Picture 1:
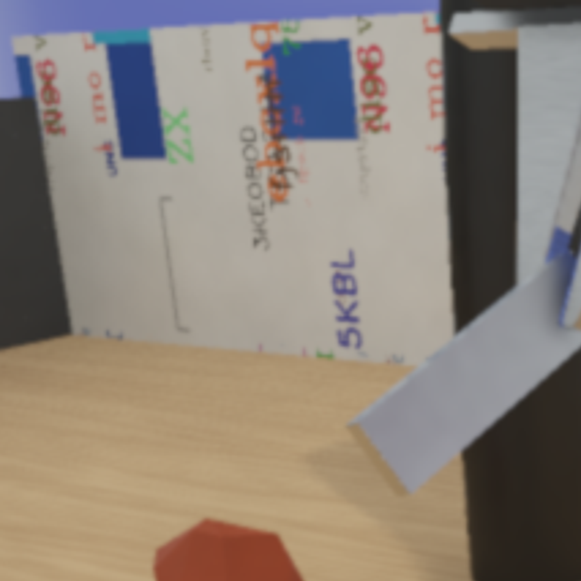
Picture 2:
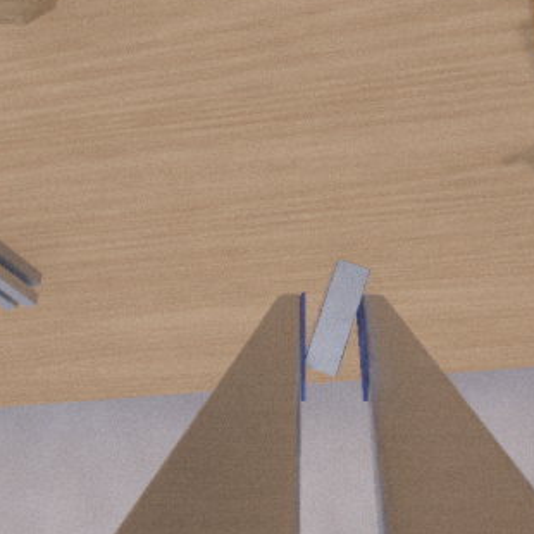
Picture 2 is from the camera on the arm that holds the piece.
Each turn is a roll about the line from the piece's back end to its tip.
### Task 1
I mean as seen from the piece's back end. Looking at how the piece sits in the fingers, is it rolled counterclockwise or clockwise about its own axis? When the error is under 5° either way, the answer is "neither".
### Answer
clockwise

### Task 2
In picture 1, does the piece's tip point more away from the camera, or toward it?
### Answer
toward

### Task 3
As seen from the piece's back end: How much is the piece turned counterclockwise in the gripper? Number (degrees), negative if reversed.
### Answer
-18.8
